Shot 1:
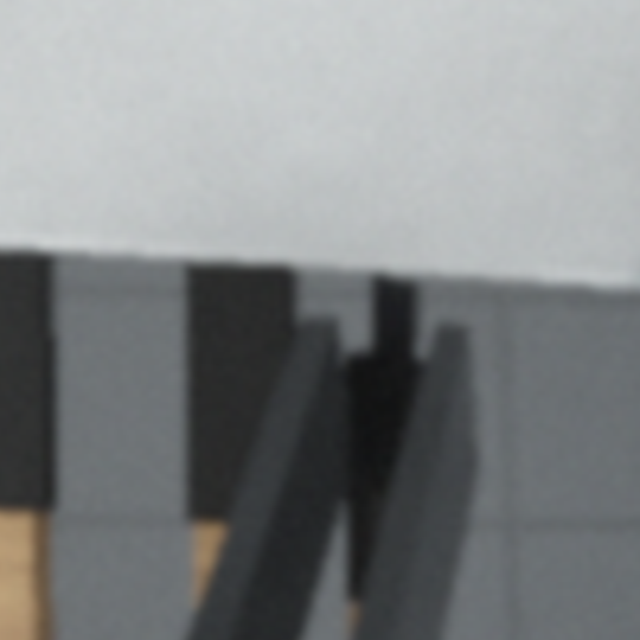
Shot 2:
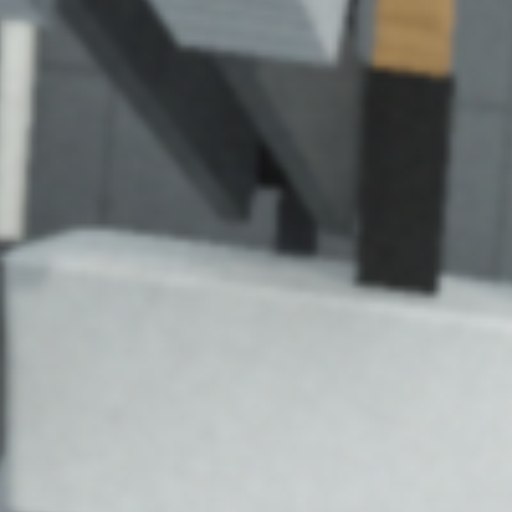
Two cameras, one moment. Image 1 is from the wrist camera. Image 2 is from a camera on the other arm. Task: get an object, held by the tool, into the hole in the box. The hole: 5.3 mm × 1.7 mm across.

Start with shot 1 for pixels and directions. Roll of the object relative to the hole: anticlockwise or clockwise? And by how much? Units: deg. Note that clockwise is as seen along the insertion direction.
Can't tell exactly from this view: probably between 1° anticlockwise and 55° anticlockwise. A closer look or another angle would help.
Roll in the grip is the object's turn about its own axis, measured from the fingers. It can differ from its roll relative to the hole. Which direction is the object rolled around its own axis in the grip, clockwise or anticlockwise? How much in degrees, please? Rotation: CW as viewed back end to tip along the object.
Hard to tell from this view: somewhere between 13° clockwise and 41° anticlockwise. A closer look or another angle would help.
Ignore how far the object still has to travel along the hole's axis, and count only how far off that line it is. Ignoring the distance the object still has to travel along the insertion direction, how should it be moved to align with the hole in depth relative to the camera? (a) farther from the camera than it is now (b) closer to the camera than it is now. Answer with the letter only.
b
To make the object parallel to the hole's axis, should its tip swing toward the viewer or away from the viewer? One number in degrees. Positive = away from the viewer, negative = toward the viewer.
4
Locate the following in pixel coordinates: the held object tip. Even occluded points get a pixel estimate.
(394, 277)
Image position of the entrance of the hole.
(483, 268)
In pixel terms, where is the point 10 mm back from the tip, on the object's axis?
(394, 376)
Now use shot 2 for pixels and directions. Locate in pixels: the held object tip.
(295, 256)
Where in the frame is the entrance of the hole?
(211, 264)
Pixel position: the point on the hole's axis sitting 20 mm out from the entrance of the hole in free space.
(215, 98)
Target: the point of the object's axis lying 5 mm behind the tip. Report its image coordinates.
(298, 216)
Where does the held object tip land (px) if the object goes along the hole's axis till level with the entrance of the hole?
(294, 269)
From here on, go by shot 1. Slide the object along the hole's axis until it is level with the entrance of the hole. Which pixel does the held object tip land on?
(394, 260)
